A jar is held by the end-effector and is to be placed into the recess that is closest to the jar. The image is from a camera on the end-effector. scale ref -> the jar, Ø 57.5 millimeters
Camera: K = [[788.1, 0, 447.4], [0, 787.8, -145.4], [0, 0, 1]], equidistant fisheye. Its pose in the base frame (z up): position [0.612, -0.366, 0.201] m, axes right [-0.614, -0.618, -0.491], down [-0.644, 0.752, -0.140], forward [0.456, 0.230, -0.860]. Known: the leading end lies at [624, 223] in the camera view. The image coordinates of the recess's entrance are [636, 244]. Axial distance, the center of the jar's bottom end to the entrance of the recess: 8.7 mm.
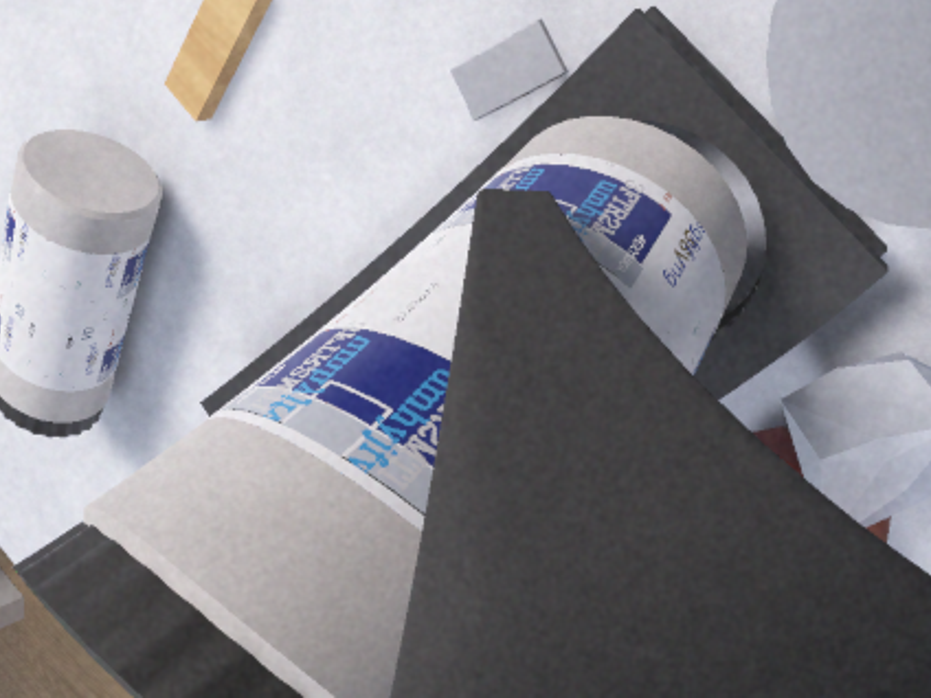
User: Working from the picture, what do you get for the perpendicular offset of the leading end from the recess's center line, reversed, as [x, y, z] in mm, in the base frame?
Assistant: [-6.0, 5.1, 0.0]
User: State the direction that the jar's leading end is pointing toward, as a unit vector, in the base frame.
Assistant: [0.15, -0.29, -0.95]
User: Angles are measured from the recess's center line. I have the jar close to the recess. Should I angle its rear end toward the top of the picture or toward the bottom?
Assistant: Top
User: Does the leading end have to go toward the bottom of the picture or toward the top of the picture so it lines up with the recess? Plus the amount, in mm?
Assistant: down, 7.8 mm
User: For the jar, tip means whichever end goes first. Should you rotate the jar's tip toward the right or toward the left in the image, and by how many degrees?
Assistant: Toward the left, 5.7°
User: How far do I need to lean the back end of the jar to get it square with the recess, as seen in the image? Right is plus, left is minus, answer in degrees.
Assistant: 5.7°
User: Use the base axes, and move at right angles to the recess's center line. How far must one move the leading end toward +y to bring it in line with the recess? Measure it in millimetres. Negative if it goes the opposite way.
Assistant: 5.1
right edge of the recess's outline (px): [765, 252]
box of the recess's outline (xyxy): [519, 120, 765, 357]
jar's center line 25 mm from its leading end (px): [576, 290]
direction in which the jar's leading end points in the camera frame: [0.55, -0.18, 0.82]
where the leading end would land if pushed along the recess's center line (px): [635, 213]
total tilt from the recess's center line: 18.7 degrees
